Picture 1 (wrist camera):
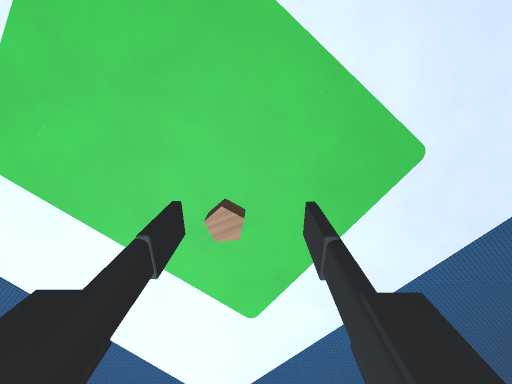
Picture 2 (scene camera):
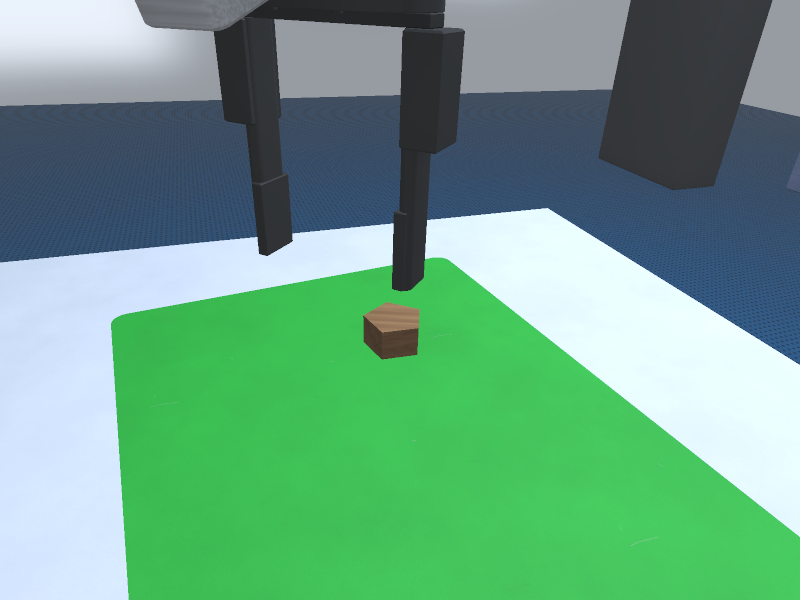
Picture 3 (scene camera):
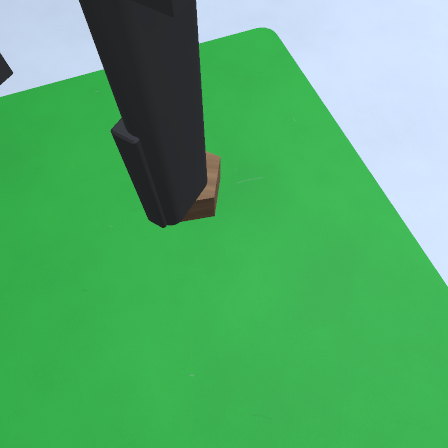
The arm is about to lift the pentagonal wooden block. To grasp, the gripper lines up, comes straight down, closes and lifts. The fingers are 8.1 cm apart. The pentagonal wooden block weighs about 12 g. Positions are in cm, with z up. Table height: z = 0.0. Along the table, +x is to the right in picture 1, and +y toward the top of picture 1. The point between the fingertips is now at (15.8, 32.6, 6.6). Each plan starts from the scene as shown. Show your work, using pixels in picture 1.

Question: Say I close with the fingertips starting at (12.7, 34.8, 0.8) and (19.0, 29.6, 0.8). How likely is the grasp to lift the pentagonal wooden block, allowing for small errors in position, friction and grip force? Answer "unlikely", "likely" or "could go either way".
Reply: Open fingertips: (213, 167) and (280, 219)
Their height above the table: 0.8 cm
Way in: clear.
Between the pads: nothing. They close 0.6 cm to the side of it.
Answer: unlikely

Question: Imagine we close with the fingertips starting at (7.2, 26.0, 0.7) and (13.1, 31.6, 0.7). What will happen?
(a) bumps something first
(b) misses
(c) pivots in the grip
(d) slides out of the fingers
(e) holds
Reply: Open fingertips: (166, 249) and (219, 199)
Their height above the table: 0.7 cm
Way in: a finger hits the pentagonal wooden block at (227, 213).
Answer: a

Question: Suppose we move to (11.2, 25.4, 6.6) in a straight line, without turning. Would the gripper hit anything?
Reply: Path of the gripper's tip: (243, 218) to (187, 299)
Height above the table: 6.6 cm to 6.6 cm
Nothing is in the way.
Answer: No

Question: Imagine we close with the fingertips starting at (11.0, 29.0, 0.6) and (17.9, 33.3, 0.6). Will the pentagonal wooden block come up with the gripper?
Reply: Open fingertips: (200, 223) and (270, 183)
Their height above the table: 0.6 cm
Way in: clear.
The fingers overlap it by 1.4 cm from their tips.
Width at the pads: 3.5 cm
Once gripped, the pads press on it head-on.
Weight: about 12 g
Center of mass: (226, 220), 0.9 cm horizontally from the middle of where it's gripped
The pads can hold that.
Answer: Yes.

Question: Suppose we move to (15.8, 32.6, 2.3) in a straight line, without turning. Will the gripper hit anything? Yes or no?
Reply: Path of the gripper's tip: (243, 218) to (247, 195)
Height above the table: 6.6 cm to 2.3 cm
Nothing is in the way.
Answer: No
